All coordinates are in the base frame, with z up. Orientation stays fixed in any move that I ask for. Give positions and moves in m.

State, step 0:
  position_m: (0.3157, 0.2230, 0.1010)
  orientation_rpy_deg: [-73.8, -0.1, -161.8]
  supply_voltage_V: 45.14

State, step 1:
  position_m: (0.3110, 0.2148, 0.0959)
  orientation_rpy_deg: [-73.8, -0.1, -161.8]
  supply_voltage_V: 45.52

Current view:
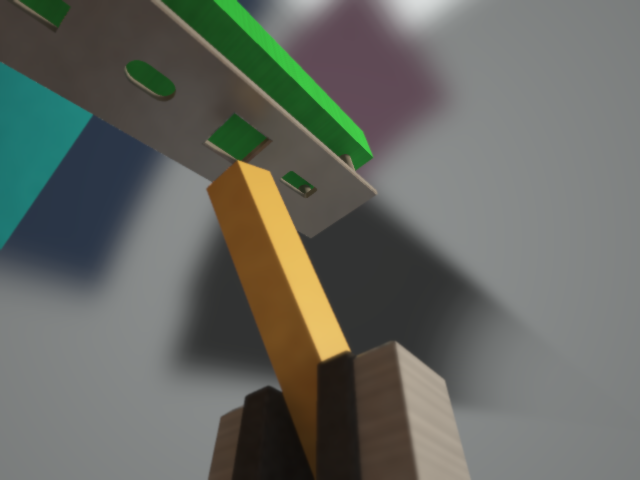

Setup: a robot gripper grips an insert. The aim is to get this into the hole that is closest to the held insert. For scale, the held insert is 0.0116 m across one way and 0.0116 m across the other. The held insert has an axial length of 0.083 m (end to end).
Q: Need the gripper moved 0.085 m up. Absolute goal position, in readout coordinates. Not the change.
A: (0.3110, 0.2148, 0.1809)
